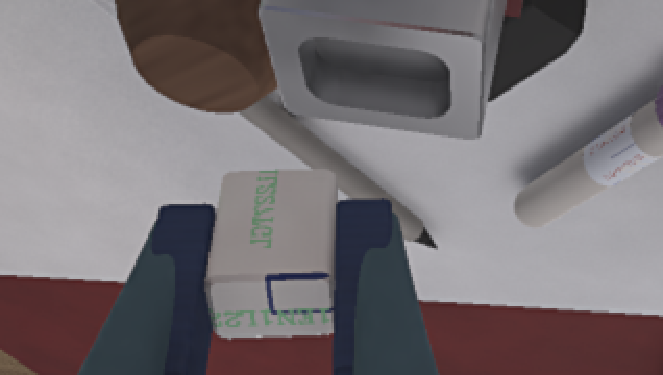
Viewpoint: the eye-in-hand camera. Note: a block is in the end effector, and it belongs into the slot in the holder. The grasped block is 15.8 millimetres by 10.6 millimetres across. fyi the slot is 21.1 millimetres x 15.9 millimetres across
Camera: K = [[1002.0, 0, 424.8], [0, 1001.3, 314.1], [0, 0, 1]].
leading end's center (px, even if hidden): x=282, y=198
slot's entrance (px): x=376, y=79
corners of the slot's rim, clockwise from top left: x=293, y=33, x=450, y=54, x=451, y=122, x=309, y=102
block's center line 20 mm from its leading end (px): x=274, y=292
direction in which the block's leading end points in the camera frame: [-0.05, -0.68, 0.73]
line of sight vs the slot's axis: 56.1°
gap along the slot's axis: 16.4 mm
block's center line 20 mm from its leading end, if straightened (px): x=247, y=328
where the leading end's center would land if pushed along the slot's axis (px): x=308, y=101
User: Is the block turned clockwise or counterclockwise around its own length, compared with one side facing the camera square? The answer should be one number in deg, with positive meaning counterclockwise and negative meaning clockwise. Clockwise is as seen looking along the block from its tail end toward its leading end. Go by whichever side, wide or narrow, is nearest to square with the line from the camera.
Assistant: 9.4
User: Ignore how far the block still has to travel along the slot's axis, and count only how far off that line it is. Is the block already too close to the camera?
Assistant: No
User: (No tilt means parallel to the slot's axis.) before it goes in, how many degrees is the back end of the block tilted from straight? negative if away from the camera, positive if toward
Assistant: +27.8°
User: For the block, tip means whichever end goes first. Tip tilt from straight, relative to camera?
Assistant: 27.8° away from the camera.
